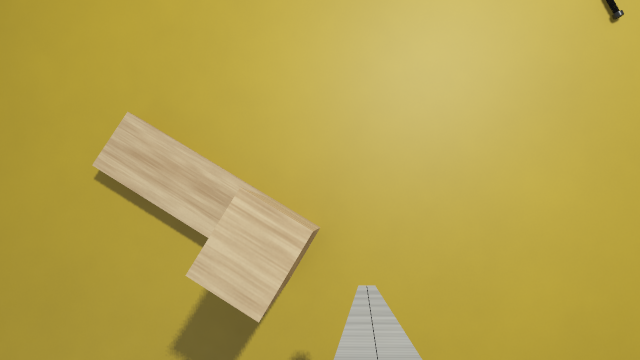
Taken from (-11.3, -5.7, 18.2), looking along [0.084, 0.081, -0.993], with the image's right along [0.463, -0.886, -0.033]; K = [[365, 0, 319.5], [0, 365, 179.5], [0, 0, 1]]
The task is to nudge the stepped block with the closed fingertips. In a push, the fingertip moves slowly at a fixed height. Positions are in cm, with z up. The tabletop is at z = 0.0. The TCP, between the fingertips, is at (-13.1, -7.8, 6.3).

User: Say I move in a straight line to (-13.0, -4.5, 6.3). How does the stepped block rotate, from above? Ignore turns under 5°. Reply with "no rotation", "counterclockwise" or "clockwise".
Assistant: no rotation

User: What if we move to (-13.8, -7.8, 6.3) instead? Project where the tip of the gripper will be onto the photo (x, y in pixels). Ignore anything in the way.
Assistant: (355, 321)

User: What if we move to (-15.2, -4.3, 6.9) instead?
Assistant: (232, 315)
